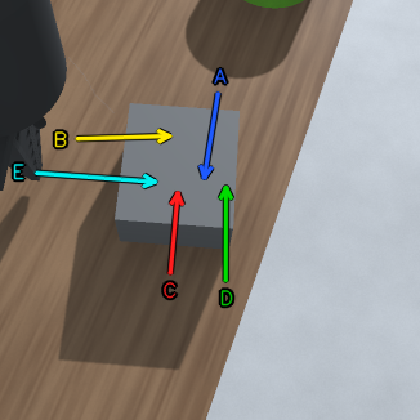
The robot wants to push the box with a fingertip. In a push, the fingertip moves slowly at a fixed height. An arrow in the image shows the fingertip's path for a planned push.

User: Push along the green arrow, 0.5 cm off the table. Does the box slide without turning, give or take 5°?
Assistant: No

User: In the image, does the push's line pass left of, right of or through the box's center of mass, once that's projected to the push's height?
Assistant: Right of it

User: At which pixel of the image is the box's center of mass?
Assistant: (179, 176)

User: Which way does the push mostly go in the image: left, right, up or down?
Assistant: up

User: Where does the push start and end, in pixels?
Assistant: From (225, 280) to (226, 187)
